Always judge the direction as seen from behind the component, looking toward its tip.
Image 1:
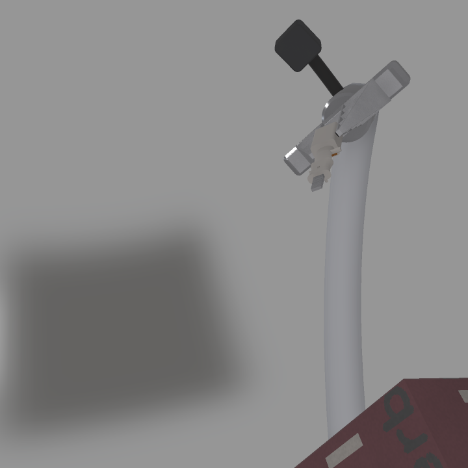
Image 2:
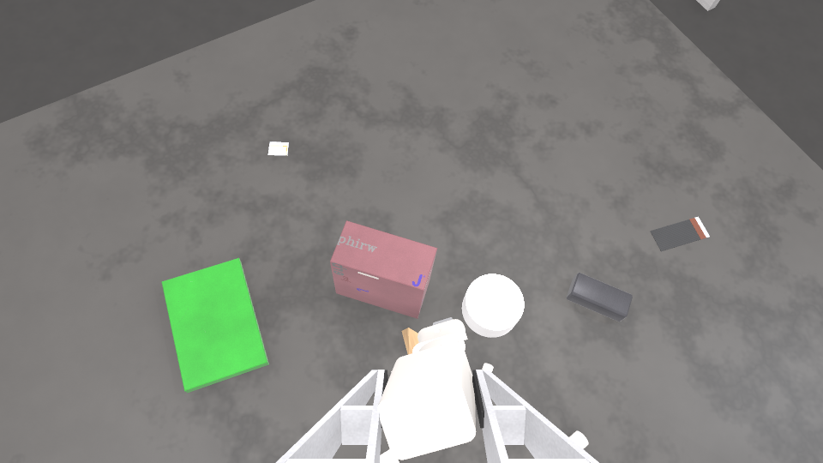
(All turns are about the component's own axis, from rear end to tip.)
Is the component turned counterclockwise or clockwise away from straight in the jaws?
counterclockwise
